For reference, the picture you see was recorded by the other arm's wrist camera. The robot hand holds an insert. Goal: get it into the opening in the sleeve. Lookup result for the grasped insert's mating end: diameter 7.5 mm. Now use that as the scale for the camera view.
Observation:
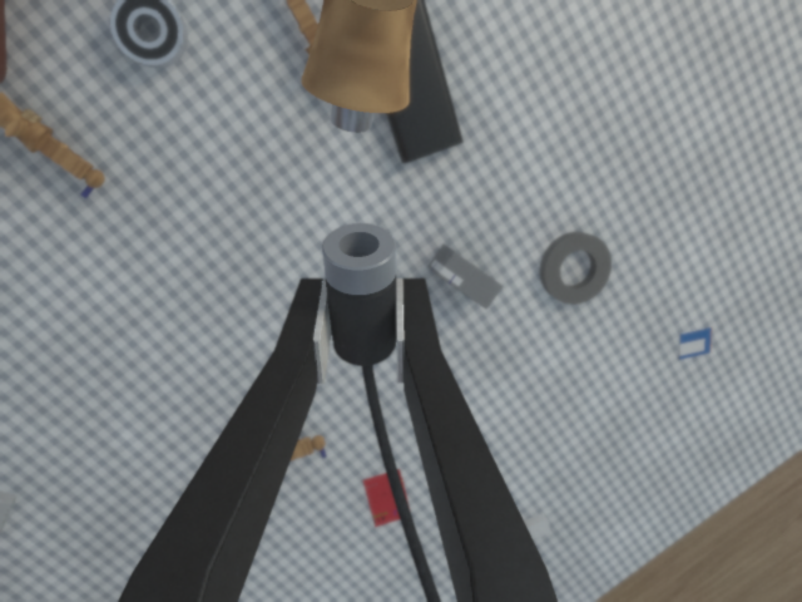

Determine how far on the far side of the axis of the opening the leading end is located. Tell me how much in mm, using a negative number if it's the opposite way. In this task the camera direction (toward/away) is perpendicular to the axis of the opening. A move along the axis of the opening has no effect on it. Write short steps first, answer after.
Leading end at [350, 123], opening at [359, 244]
Gap along the axis ≈ 25.3 mm
Pushed straight in, it lands at [357, 237]
Its miss has a component of 6.2 px further from the camera
Scale that way ≈ 3.03 px/mm
Offset = 6.2 / 3.03 = 2.0 mm
Answer: 2.0

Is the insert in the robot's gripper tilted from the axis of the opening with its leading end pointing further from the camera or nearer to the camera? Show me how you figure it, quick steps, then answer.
Leading end at [350, 123]
10 mm back along its center line: [359, 65]
If it were straight, that would be at [347, 66]
The difference has a component of 1.5 px further from the camera
At about 2.46 px/mm, that's 1.5 / 2.46 = 0.6 mm
Its back end leans asin(0.6 / 10) = 3° that way, so its leading end points nearer to the camera
Answer: nearer
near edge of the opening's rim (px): [359, 257]
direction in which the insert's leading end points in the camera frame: [-0.21, 0.75, 0.62]
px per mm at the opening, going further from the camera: 3.1
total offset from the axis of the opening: 2.1 mm
